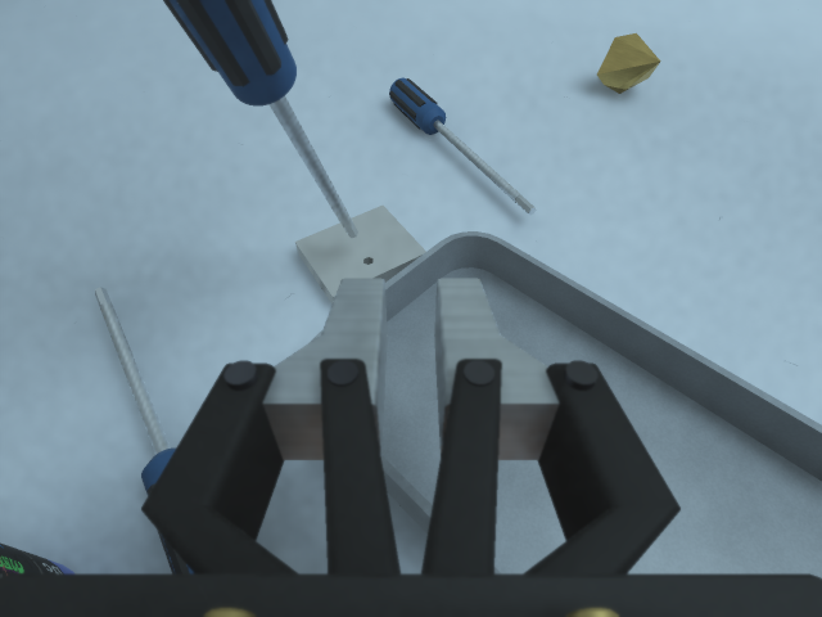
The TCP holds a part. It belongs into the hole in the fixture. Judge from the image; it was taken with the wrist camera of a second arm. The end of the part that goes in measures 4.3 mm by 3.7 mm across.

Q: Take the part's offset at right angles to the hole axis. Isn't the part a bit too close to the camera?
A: No
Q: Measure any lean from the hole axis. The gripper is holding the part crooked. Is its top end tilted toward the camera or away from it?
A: toward
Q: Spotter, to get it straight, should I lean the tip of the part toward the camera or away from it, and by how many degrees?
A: Toward the camera, 24°
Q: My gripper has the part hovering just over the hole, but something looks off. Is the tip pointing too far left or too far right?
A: Too far right.
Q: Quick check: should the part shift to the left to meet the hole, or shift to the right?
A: It should shift to the right.
